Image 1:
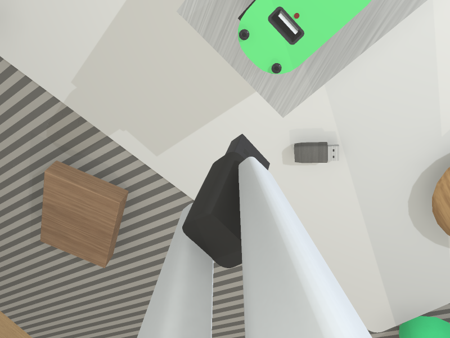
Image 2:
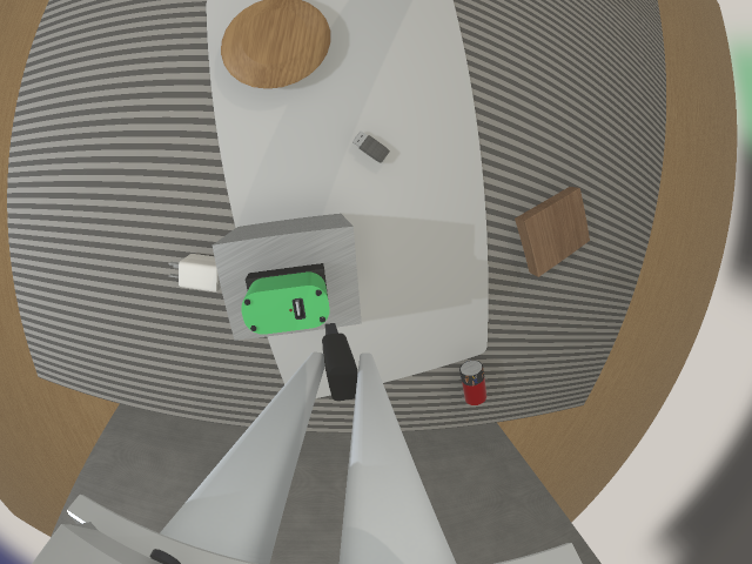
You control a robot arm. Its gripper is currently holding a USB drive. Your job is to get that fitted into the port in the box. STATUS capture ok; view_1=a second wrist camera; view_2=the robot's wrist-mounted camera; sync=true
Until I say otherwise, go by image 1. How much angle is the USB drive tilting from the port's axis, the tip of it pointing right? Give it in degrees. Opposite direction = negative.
1.5
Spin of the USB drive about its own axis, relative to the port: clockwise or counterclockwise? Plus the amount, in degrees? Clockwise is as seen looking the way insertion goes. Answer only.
clockwise, 4.2°
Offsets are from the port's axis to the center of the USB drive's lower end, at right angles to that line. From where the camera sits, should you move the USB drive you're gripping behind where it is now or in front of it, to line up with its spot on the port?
In front
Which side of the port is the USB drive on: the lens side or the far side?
the far side
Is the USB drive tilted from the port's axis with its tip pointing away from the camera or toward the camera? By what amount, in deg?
toward, 2.3°
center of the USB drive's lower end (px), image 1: [250, 152]
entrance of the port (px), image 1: [286, 26]
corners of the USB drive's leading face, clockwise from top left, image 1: [231, 141], [242, 132], [270, 163], [258, 170]
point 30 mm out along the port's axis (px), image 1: [277, 48]
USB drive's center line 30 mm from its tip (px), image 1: [223, 225]
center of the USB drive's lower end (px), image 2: [330, 335]
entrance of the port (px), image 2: [299, 309]
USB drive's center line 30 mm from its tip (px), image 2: [342, 375]
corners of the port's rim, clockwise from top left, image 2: [293, 300], [301, 299], [304, 317], [296, 318]
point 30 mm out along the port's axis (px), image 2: [298, 331]
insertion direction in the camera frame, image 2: [-0.21, -0.32, 0.92]
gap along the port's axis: 61 mm
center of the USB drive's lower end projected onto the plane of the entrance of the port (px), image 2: [323, 288]
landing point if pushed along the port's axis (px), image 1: [275, 77]
